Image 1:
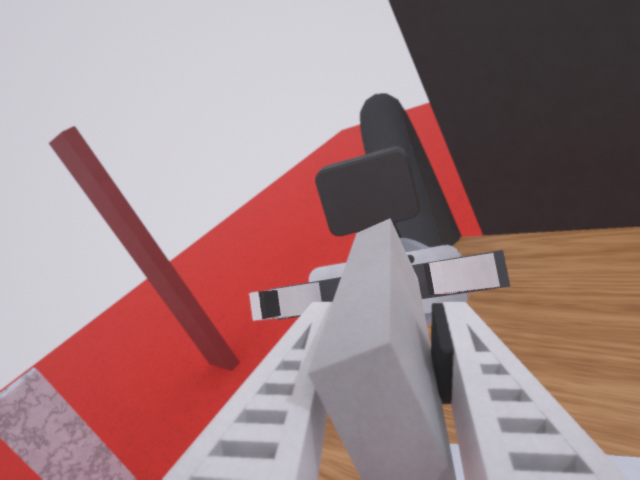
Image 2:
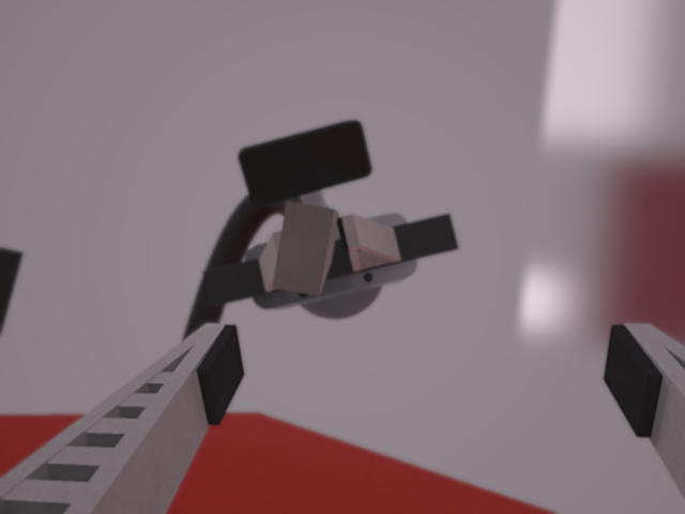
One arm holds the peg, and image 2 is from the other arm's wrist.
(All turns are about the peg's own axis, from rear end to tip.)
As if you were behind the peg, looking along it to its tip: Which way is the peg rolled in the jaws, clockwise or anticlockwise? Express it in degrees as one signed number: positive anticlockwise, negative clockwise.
23
